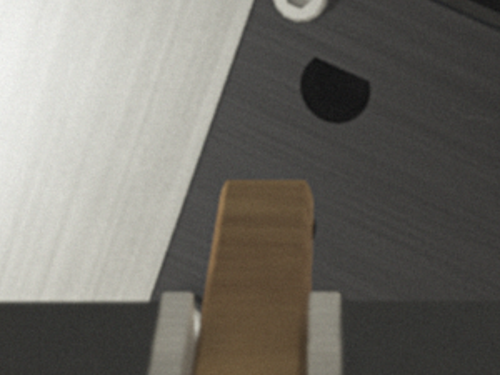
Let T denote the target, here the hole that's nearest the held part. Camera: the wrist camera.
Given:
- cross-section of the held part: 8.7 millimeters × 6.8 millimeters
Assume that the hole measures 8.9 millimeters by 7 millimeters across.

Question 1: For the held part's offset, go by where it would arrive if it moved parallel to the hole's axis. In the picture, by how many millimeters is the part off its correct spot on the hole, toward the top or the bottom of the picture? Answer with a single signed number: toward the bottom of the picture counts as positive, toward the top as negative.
+1.0 mm
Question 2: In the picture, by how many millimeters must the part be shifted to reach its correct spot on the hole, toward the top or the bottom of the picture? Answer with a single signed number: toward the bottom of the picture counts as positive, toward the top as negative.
-1.0 mm
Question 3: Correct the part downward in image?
No
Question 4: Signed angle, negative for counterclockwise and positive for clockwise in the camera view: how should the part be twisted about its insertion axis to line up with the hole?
20°
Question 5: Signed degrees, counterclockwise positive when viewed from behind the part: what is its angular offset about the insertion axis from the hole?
+20
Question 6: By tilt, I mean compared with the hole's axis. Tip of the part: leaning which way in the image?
Left
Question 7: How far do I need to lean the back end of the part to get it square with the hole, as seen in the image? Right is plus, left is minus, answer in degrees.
-16°
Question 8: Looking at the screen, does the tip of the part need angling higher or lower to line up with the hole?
Lower
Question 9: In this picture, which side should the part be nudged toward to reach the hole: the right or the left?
It should be nudged toward the left.
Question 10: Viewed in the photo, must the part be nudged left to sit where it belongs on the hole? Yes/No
Yes
